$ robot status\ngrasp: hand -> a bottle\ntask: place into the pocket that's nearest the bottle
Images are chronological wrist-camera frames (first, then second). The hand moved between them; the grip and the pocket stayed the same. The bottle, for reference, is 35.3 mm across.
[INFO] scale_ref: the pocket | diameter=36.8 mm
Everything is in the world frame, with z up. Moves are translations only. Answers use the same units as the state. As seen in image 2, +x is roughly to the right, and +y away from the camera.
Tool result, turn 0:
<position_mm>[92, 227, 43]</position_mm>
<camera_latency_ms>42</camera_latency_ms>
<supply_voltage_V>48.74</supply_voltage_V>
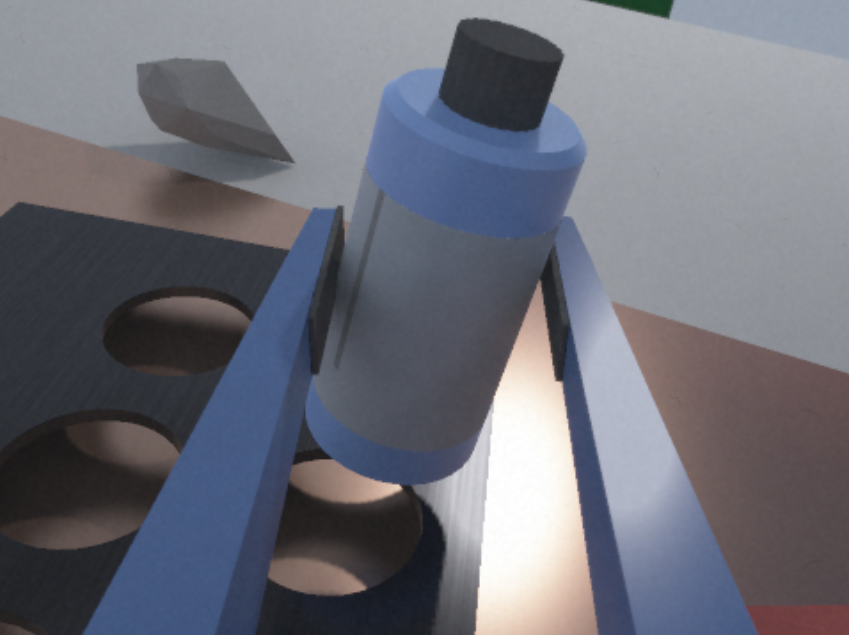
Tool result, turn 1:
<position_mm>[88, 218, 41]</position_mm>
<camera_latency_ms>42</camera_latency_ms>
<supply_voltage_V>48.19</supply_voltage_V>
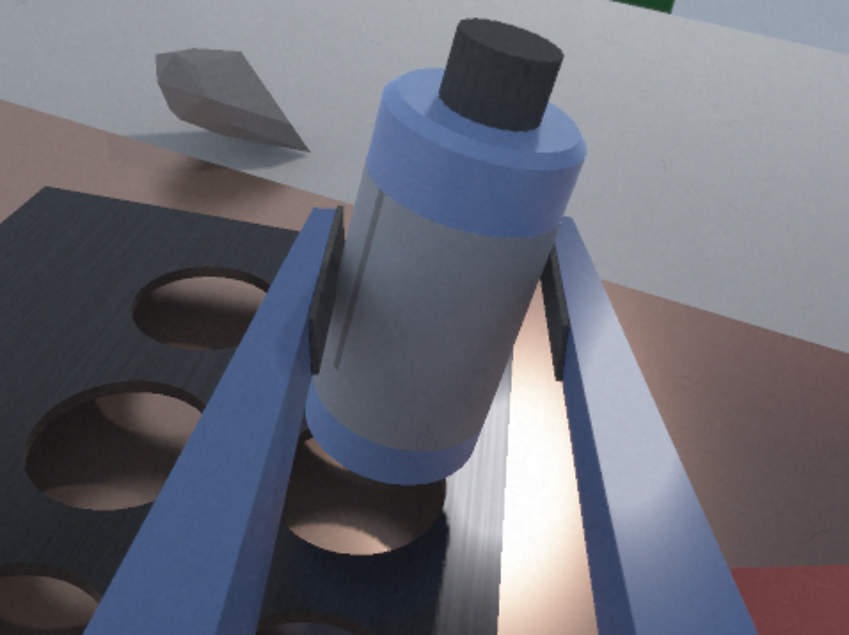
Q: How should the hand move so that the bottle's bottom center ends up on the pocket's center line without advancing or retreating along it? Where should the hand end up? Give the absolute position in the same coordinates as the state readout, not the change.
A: [84, 215, 41]
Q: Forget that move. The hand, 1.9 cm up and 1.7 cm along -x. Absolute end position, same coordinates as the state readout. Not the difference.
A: [71, 218, 60]
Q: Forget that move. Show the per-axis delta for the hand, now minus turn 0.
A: [-4, -9, -2]
